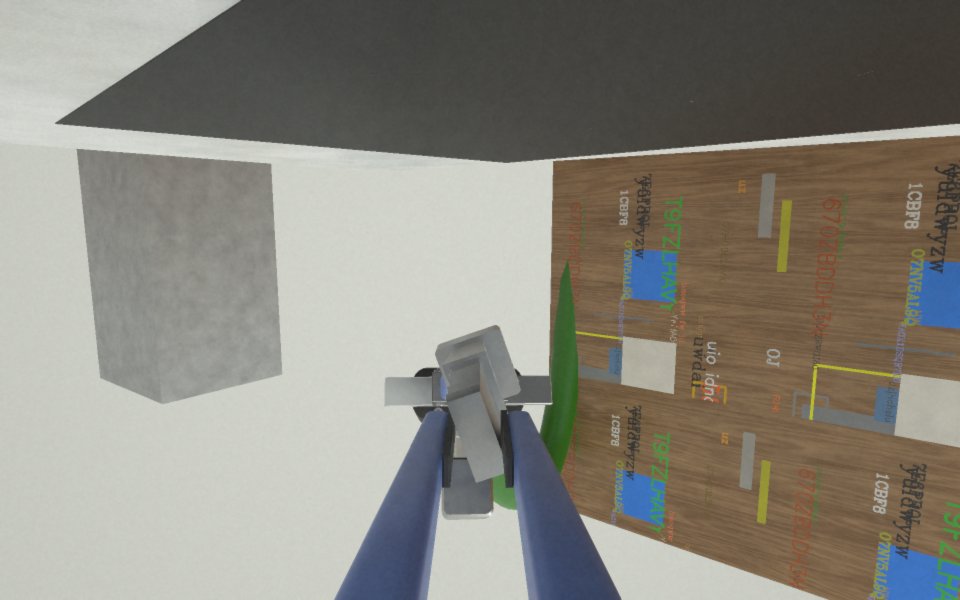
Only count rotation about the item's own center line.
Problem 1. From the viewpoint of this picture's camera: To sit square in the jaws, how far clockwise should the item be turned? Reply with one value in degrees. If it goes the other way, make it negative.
19

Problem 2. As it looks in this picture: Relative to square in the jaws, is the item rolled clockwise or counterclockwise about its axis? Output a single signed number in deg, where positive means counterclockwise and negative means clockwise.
19

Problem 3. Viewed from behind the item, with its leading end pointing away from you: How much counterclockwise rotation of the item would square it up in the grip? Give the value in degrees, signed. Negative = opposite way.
-19
